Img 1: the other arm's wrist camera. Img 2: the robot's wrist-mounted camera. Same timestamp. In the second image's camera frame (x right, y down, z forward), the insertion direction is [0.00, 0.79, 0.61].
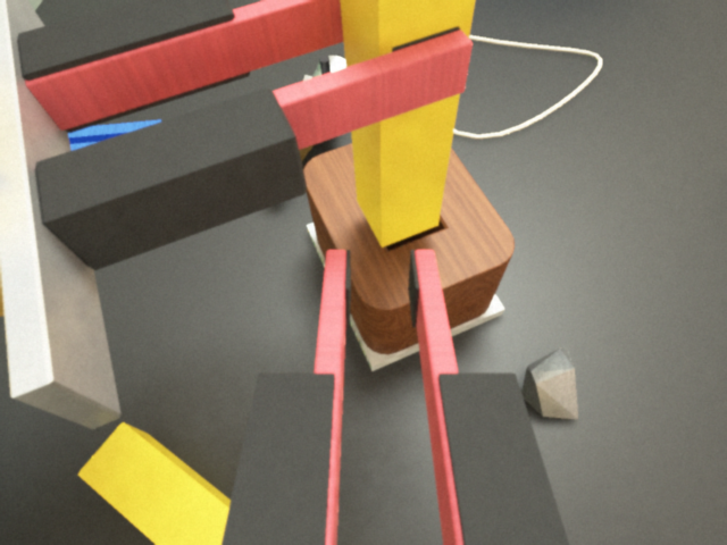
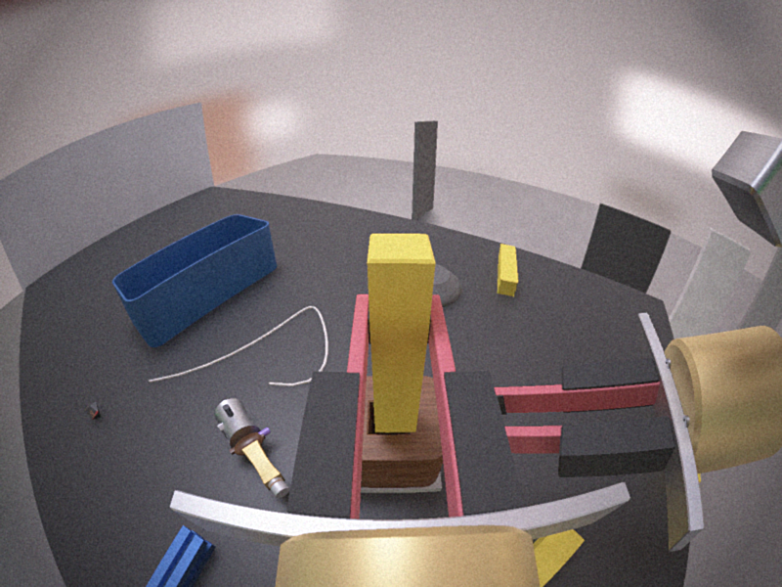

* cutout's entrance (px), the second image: (388, 417)
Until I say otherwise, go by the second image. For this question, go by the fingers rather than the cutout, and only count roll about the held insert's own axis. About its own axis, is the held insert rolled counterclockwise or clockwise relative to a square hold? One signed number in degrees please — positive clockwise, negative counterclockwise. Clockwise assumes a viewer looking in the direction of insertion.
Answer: 0.0
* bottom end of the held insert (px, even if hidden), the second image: (395, 416)
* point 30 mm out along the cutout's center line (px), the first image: (406, 165)
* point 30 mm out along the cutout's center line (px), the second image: (388, 388)
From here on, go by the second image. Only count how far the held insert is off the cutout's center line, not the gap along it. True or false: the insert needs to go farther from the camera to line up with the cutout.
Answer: True
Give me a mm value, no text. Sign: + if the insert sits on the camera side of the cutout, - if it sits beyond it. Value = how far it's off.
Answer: 5.0
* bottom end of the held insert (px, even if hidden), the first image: (396, 214)
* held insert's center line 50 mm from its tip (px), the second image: (397, 361)
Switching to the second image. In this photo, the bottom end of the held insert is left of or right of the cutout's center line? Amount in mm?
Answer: right, 4.3 mm
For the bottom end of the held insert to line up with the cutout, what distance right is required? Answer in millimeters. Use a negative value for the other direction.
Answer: -4.3
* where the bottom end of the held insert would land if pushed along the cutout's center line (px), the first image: (396, 226)
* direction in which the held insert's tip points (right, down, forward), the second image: [0.00, 0.79, 0.61]
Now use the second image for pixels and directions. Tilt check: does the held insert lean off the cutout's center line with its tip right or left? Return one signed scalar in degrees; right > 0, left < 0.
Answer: 0.0
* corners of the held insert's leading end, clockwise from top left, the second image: (378, 402), (411, 402), (413, 431), (377, 431)
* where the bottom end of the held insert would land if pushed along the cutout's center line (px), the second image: (395, 423)
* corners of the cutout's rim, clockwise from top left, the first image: (362, 202), (417, 182), (445, 227), (388, 249)
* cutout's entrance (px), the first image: (403, 214)
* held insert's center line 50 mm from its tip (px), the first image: (400, 116)
